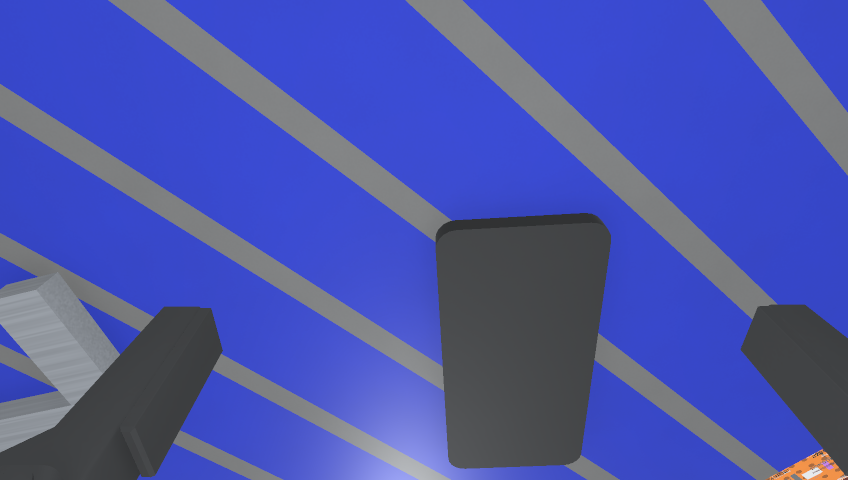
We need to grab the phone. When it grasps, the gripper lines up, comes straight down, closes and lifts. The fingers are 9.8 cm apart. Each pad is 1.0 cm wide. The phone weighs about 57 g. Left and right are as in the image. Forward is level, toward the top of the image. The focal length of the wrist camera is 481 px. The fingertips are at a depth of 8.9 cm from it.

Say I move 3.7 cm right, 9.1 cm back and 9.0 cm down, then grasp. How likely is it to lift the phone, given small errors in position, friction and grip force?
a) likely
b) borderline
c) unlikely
a
